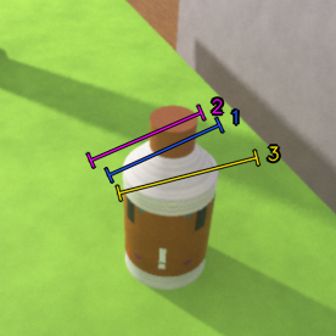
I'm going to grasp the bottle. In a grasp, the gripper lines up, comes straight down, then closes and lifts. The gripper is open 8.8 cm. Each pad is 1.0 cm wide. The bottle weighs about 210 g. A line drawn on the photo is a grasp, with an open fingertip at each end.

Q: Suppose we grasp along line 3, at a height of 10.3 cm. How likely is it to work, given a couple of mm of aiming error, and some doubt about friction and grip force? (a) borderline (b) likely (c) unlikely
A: c
